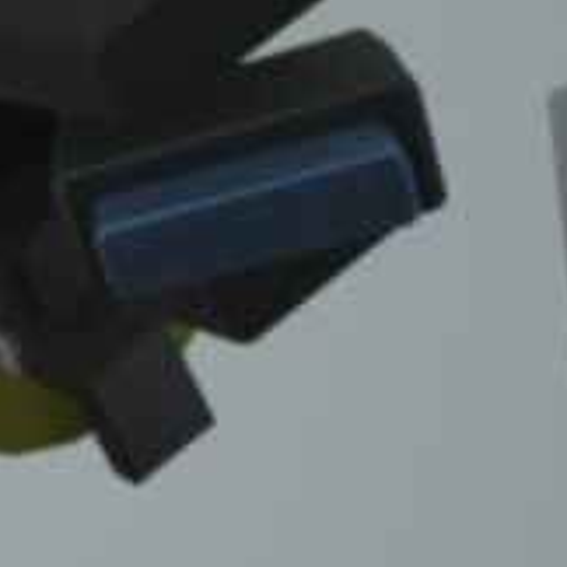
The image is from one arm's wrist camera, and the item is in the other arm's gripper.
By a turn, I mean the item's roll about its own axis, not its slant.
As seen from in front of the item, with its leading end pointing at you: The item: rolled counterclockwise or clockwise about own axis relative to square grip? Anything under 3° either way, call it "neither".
clockwise
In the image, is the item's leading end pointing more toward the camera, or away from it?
toward
